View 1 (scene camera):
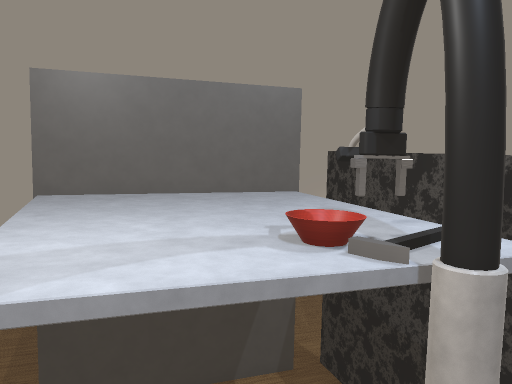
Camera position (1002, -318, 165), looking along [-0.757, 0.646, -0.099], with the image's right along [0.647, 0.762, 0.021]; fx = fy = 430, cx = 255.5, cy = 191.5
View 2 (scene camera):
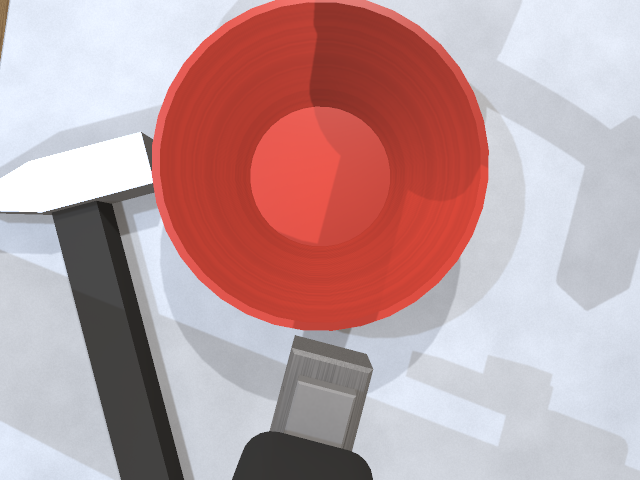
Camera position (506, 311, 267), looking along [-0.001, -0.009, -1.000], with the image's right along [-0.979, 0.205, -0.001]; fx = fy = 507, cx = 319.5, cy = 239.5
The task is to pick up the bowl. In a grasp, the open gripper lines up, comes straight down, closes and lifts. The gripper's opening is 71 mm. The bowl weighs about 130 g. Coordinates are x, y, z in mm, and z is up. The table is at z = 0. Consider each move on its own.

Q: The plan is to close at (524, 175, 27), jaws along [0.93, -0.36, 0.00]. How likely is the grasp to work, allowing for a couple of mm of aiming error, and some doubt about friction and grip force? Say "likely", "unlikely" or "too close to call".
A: unlikely

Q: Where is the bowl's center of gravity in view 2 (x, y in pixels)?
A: (320, 171)

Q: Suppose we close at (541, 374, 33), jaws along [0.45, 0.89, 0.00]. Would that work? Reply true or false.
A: false
